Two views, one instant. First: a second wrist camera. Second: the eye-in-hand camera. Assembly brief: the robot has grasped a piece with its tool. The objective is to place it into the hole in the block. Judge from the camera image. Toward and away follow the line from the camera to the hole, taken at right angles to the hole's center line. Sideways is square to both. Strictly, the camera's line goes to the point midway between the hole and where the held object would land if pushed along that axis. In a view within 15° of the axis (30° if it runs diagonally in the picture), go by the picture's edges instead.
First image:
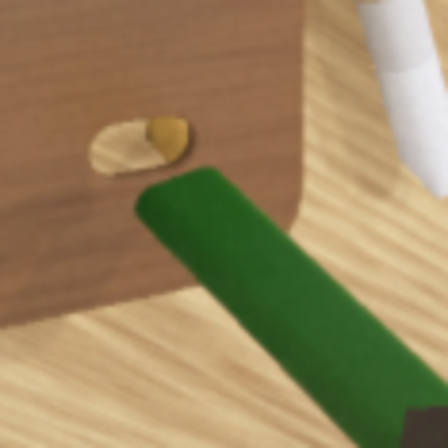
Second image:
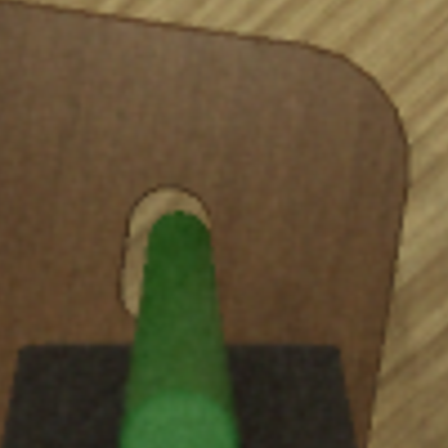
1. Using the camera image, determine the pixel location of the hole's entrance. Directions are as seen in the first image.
[143, 148]

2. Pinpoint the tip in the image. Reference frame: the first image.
[179, 195]

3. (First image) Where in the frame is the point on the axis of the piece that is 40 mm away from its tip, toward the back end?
[382, 395]

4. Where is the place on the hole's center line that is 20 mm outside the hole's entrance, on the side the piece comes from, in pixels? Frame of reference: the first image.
[218, 233]

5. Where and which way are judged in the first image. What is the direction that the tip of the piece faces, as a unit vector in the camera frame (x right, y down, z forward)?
[-0.54, -0.48, 0.69]

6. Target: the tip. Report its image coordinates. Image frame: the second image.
[179, 276]

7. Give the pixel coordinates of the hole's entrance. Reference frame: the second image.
[164, 260]

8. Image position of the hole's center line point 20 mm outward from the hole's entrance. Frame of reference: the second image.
[157, 305]

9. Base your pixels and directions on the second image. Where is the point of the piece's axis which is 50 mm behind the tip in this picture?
[179, 372]

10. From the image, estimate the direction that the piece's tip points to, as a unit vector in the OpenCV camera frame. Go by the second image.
[0.00, -0.07, 1.00]

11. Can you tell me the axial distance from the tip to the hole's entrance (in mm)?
8.8 mm

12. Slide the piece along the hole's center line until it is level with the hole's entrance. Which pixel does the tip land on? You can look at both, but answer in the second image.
[181, 257]

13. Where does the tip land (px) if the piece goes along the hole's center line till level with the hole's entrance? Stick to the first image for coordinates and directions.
[147, 159]

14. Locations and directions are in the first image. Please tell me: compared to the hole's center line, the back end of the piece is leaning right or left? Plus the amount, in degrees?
right, 3°

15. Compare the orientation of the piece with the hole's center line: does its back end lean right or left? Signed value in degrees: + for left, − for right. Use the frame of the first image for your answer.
-3

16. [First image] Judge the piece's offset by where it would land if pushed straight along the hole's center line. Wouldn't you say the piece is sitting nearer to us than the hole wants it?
No

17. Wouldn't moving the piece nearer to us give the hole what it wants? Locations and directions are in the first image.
Yes

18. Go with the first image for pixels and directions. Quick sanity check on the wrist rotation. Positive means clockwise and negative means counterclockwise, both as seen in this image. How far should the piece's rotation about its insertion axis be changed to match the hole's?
8°

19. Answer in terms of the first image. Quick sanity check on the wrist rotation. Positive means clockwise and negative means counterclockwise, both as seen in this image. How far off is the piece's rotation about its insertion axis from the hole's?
-8°

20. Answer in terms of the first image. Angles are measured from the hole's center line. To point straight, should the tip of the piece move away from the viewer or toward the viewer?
away

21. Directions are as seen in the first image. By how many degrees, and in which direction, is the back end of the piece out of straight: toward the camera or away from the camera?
3°, away from the camera
